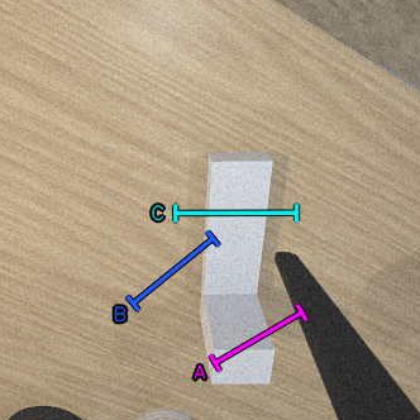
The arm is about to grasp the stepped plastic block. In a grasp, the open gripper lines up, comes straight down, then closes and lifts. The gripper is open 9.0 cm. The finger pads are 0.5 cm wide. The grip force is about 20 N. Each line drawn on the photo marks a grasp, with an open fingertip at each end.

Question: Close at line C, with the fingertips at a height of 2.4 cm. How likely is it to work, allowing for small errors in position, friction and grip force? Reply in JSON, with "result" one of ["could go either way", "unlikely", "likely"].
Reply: {"result": "unlikely"}
